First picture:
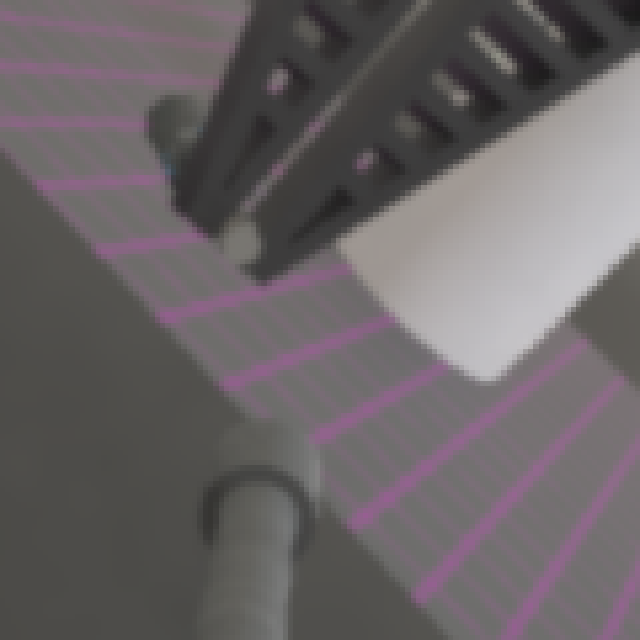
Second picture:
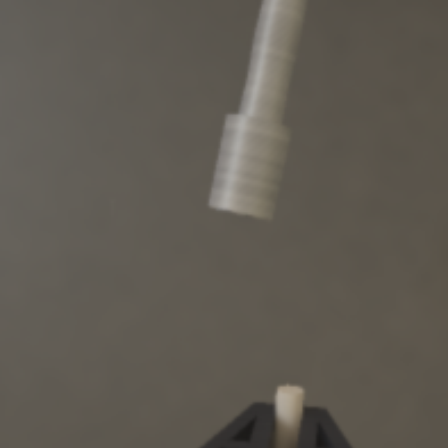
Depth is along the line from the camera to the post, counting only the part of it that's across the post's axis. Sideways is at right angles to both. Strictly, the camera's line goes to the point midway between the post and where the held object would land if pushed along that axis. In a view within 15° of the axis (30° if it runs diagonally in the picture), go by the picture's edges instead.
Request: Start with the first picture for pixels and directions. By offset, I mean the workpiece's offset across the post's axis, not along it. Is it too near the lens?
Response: No
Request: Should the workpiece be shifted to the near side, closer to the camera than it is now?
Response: Yes
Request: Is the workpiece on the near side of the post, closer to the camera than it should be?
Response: No
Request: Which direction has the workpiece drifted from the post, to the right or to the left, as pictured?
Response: It has drifted to the left.
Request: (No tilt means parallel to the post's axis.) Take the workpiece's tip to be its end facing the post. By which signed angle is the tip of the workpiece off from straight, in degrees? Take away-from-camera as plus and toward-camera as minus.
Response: +6°
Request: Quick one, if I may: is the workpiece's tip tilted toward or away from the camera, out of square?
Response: Away
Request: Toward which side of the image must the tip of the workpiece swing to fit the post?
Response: Left
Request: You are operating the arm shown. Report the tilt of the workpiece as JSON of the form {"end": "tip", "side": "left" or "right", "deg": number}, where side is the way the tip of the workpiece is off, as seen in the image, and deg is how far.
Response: {"end": "tip", "side": "right", "deg": 9}
